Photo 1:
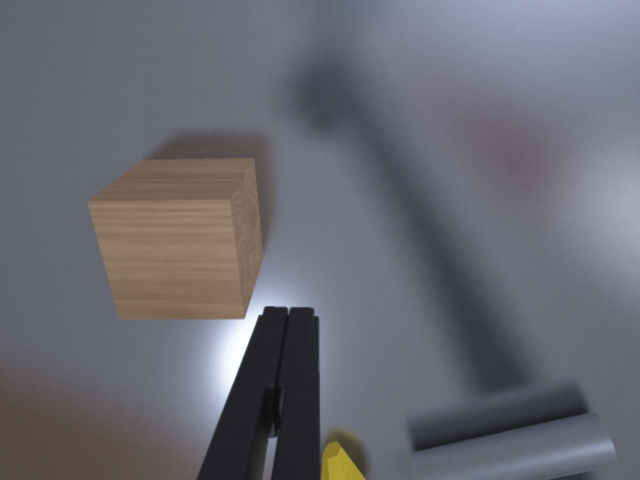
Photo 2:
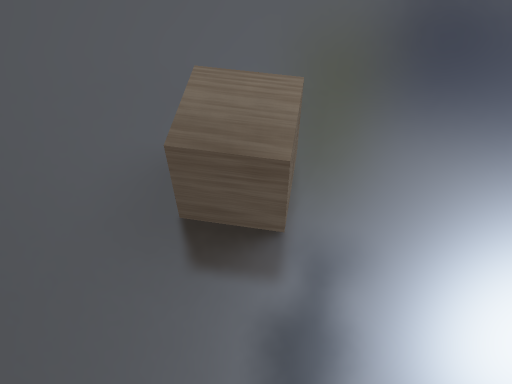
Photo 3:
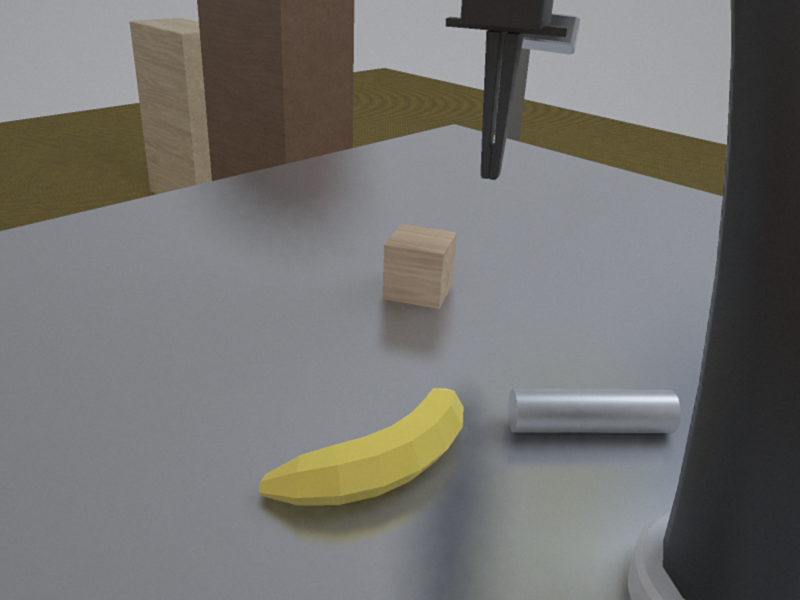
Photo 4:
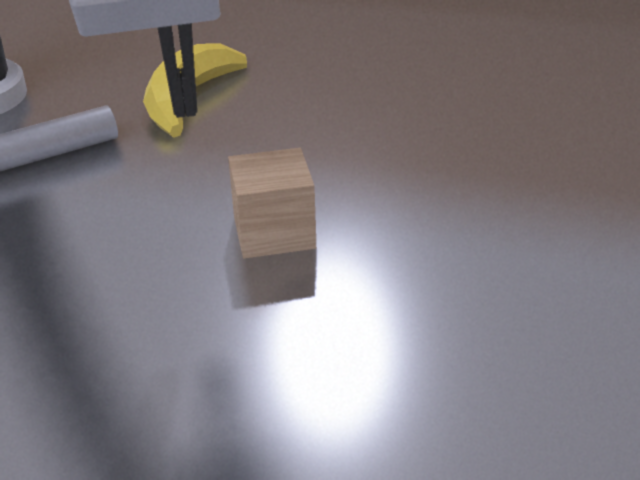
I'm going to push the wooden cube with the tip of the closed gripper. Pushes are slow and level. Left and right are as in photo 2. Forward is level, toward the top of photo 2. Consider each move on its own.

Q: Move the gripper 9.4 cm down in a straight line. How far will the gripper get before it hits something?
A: All the way

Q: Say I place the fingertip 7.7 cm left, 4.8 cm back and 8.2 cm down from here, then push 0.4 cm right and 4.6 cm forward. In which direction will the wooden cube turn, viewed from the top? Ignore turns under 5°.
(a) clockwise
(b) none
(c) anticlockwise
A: a

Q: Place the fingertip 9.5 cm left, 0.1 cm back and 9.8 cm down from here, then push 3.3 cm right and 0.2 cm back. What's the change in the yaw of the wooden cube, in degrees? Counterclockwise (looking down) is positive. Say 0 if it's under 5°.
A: 0

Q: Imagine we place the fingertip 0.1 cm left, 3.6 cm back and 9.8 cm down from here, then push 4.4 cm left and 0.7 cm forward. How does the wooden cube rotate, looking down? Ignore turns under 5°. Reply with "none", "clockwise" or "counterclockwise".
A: clockwise

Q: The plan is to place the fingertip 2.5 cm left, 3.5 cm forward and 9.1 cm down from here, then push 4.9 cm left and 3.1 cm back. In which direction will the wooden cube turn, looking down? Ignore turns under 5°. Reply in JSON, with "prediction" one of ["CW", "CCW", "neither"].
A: {"prediction": "CCW"}
